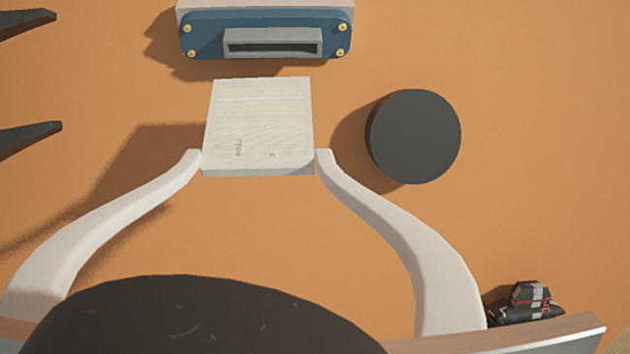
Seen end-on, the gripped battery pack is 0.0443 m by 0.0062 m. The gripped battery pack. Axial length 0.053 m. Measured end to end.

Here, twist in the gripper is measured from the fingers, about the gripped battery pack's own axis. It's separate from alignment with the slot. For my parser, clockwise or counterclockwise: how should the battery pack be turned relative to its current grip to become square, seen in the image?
clockwise

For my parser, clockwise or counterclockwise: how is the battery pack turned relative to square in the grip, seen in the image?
counterclockwise

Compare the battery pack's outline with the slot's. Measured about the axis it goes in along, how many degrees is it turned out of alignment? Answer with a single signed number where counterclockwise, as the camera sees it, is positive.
+2 degrees

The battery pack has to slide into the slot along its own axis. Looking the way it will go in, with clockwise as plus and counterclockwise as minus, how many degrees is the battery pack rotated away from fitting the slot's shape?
-2°

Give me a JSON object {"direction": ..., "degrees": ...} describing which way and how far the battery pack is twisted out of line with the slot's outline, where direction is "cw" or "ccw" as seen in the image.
{"direction": "ccw", "degrees": 2}

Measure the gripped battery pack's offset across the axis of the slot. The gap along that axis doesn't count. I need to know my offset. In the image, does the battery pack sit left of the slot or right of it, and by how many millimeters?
Left of it, 4.3 mm

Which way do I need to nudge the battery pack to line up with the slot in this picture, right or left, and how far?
Right, 4.3 mm

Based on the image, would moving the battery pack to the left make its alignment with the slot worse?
Yes

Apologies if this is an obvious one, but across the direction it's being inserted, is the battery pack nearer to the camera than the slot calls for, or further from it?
further
